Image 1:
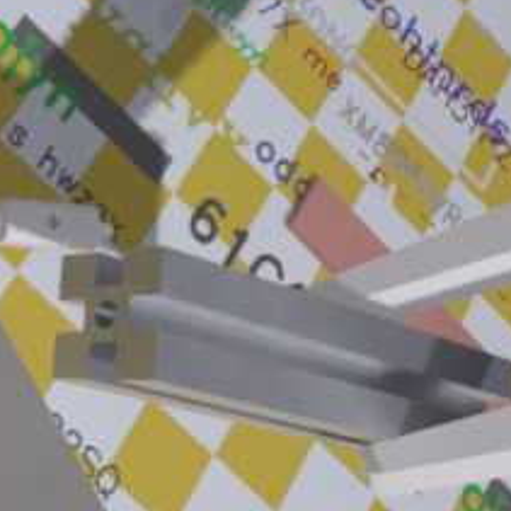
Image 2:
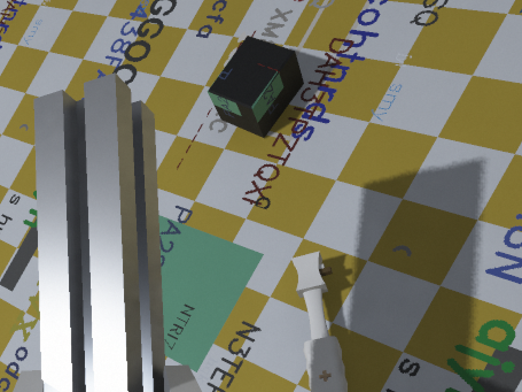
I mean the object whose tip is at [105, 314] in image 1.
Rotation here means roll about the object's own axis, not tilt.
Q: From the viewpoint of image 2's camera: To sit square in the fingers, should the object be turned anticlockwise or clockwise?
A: clockwise
